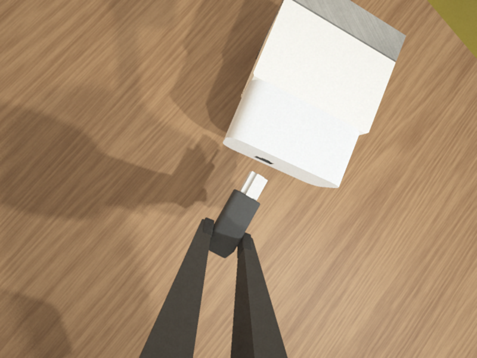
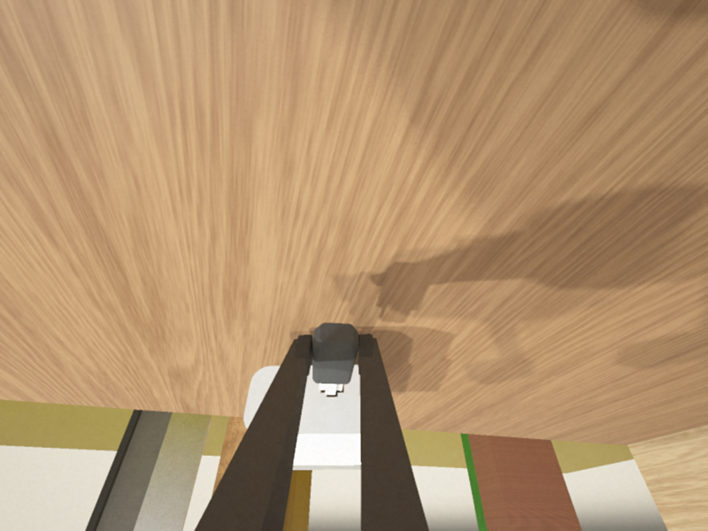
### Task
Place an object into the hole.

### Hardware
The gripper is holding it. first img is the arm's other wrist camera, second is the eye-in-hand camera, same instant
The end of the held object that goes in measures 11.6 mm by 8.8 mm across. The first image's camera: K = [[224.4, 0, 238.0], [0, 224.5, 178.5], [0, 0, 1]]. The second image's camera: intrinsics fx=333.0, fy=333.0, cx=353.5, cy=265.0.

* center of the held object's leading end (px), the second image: [330, 383]
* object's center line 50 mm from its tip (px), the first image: [219, 244]
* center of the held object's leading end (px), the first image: [258, 175]
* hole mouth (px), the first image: [263, 160]
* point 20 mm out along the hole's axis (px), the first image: [252, 188]
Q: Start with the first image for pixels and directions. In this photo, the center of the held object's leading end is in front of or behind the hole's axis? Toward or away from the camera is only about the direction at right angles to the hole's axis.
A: in front
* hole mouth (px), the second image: [332, 385]
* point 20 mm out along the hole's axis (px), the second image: [329, 371]
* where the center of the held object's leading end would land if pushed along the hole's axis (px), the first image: [265, 159]
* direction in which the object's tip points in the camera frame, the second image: [-0.10, 0.64, 0.76]
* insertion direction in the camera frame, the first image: [0.38, -0.92, 0.06]
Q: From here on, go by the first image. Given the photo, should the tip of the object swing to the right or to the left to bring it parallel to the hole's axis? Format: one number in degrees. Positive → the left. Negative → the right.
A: 7
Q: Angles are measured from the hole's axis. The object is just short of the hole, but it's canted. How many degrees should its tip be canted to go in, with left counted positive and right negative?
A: +7°
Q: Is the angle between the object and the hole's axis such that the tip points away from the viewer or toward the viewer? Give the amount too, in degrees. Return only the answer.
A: away, 2°
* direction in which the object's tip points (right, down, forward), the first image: [0.49, -0.87, 0.08]
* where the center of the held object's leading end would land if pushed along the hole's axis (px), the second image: [332, 391]
